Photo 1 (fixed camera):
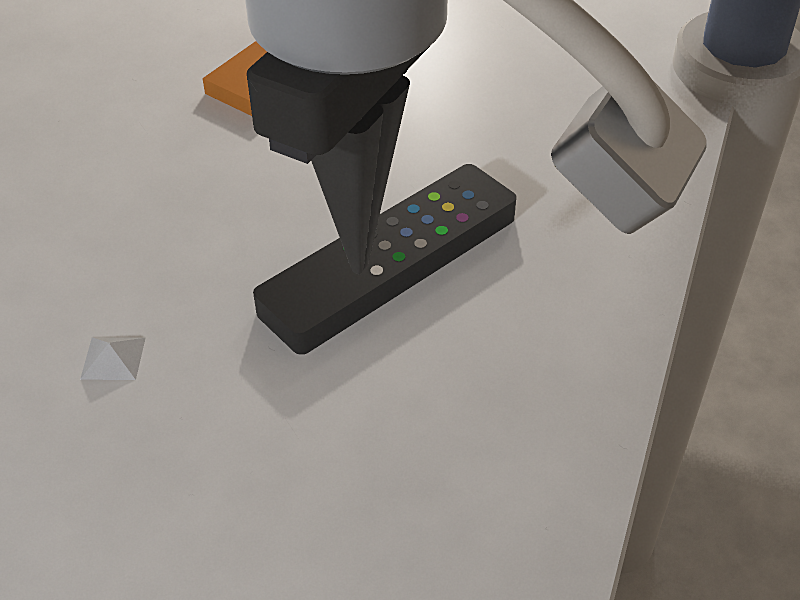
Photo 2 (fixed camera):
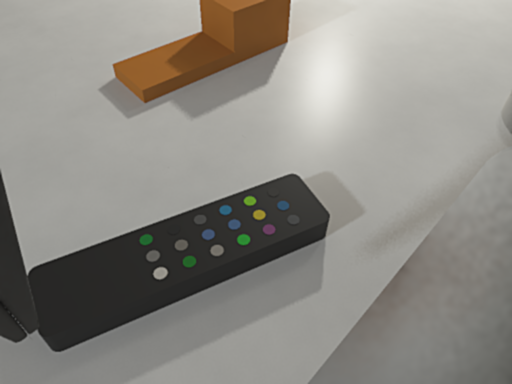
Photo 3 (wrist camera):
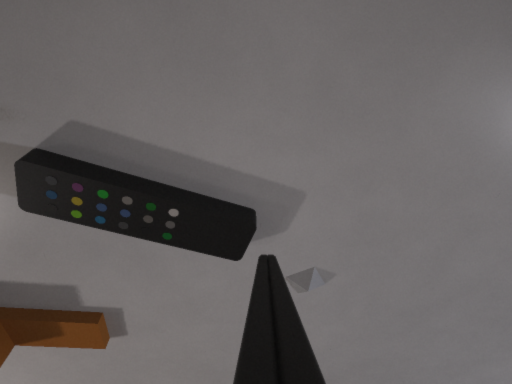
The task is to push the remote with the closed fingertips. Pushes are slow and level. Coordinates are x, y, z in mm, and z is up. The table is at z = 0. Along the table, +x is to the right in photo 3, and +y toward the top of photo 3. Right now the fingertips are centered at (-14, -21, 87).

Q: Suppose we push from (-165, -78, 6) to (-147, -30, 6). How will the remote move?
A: It slides, and turns clockwise by about 15° (seen from above).
